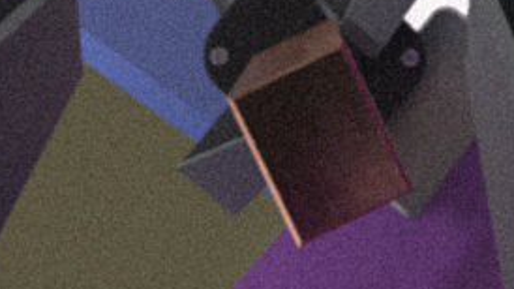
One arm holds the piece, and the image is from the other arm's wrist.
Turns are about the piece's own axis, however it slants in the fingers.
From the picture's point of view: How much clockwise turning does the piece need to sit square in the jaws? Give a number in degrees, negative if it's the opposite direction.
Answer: -25

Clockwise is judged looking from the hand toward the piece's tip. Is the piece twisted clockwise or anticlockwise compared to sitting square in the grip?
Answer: anticlockwise
